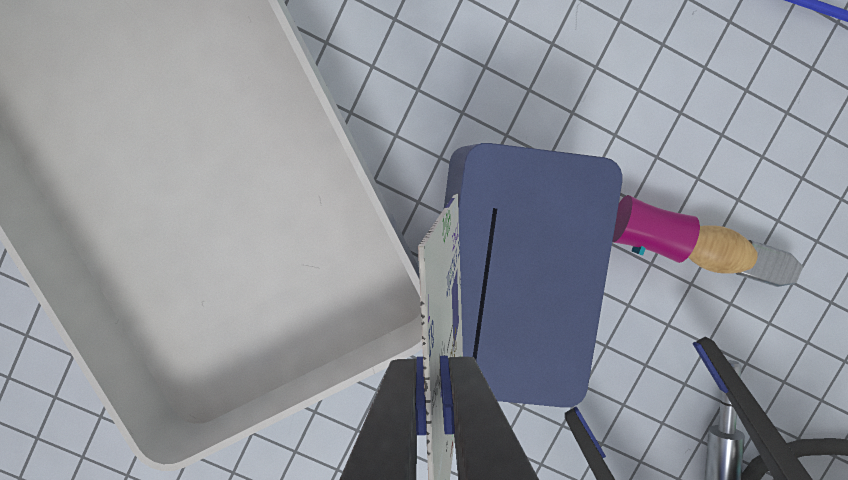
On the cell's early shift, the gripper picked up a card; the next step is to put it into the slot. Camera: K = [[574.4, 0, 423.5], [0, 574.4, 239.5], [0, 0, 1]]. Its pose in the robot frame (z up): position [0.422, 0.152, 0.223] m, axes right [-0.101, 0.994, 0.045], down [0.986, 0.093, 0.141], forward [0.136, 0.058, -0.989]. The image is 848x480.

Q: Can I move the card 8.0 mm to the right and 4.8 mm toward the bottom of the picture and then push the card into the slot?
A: No. Swing the card's tail end 9 degrees to the right, pivoting on its tip. Twist it 9 degrees clockwise, as seen from its tail end. Then make that move, and slide it straight in.
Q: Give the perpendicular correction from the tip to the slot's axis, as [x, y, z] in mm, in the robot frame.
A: [4.0, 8.5, 0.0]
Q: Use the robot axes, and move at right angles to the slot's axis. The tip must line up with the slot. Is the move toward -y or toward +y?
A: +y
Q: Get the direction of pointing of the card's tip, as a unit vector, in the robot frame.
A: [-0.04, 0.16, -0.99]
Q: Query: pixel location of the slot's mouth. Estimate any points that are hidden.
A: [483, 295]
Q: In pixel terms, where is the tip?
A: [459, 283]
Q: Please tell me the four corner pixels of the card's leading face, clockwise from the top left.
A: [454, 198], [458, 198], [463, 365], [460, 365]
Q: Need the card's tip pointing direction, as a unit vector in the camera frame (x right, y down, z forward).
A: [0.11, -0.17, 0.98]
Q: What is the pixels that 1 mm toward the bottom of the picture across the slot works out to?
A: 3.2
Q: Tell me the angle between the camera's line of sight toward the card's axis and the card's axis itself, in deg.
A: 14
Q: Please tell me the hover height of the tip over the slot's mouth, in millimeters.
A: 4.8
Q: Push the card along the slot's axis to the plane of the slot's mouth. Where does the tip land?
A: [457, 280]
